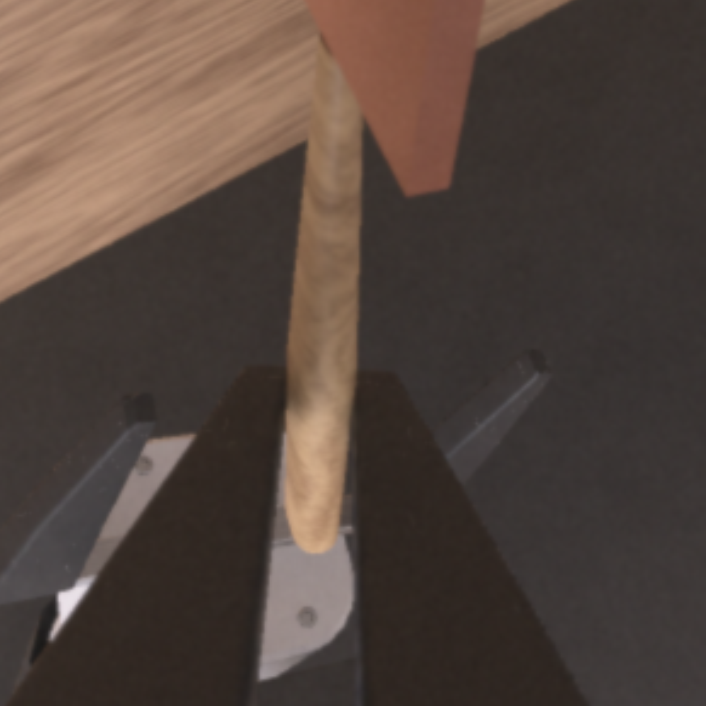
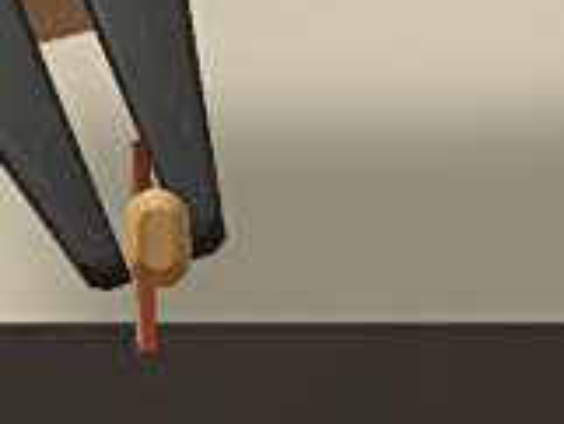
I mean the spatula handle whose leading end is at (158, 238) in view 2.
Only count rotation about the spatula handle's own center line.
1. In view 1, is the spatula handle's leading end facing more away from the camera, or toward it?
away

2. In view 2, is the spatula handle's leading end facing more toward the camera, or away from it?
toward

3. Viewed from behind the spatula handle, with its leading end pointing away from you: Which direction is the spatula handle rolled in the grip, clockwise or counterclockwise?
counterclockwise

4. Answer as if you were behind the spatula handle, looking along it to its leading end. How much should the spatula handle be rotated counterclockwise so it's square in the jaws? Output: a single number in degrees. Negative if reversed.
-19.3

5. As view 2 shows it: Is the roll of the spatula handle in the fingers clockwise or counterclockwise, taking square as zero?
clockwise

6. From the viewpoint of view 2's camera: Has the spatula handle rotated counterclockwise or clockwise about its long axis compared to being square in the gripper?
clockwise
